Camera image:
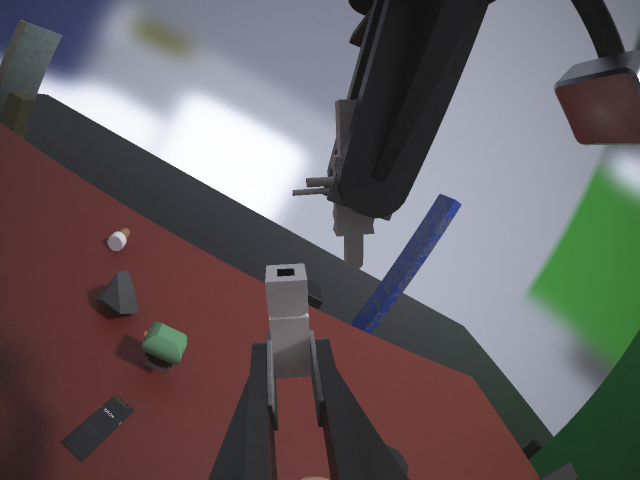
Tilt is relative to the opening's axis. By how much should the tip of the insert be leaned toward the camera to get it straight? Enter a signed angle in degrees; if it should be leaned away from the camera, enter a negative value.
1.8°

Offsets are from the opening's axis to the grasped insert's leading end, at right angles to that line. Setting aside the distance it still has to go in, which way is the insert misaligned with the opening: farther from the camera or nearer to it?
Nearer

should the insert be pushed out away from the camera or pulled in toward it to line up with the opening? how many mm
pushed out away from the camera, 5.9 mm

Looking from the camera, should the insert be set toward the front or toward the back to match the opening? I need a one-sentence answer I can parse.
It should be set toward the back.

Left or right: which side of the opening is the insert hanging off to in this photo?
right

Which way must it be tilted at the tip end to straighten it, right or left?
left
